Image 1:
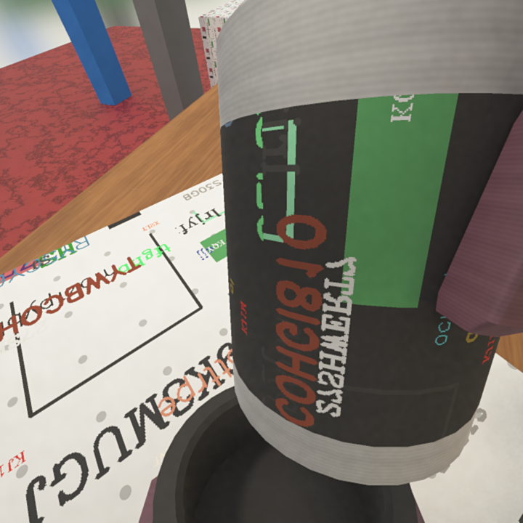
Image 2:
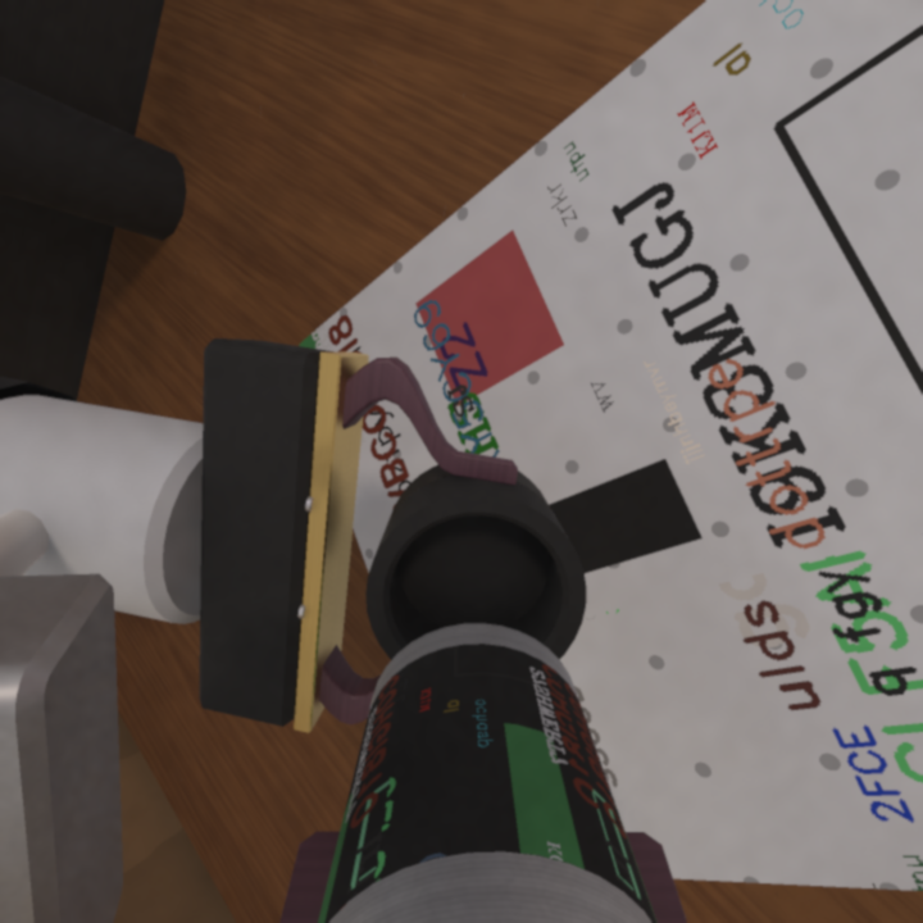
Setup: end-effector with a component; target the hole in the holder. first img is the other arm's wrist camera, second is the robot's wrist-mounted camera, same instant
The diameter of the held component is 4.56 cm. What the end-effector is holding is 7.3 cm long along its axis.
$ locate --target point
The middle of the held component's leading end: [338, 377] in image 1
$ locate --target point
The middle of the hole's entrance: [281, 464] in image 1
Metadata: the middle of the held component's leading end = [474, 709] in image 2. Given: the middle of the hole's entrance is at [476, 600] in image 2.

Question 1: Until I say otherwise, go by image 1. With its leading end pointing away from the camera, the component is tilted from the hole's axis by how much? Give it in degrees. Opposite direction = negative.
0
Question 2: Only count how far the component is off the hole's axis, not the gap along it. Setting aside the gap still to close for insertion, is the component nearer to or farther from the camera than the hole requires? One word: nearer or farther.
farther
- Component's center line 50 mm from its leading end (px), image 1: [363, 123]
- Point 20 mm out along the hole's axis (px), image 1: [282, 401]
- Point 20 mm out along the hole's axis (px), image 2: [479, 644]
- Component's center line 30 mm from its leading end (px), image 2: [481, 843]
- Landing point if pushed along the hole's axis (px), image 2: [471, 640]
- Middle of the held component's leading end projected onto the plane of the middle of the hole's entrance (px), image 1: [330, 463]
